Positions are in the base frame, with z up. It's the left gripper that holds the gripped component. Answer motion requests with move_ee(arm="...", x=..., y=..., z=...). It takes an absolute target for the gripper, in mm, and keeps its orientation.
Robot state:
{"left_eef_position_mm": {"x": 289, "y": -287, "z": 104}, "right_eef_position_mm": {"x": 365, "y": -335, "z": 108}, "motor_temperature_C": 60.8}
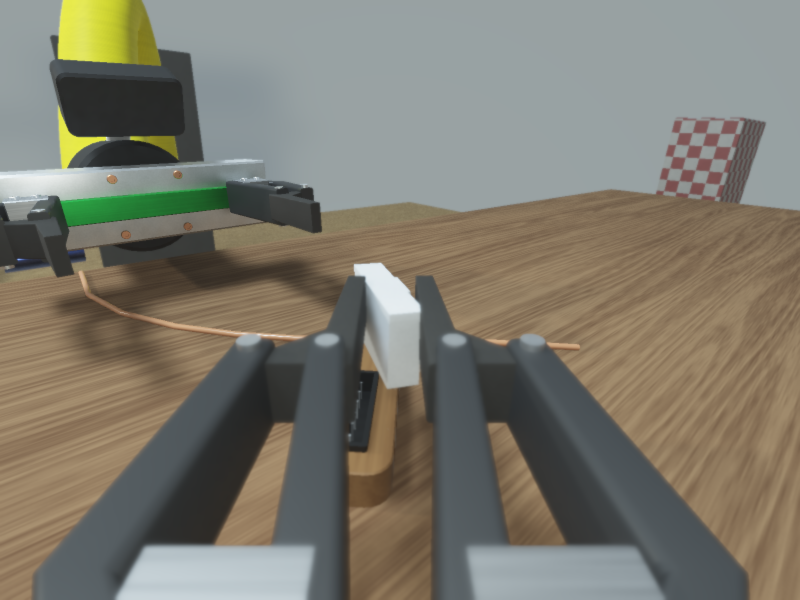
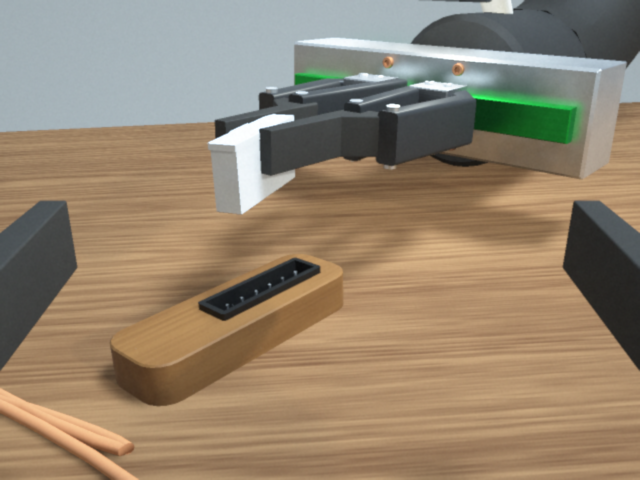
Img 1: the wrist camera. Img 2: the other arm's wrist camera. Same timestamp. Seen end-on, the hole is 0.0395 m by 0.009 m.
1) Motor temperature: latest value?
60.8 C

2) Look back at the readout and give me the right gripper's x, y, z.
{"x": 365, "y": -335, "z": 108}

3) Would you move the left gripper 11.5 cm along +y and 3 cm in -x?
move_ee(arm="left", x=259, y=-172, z=104)
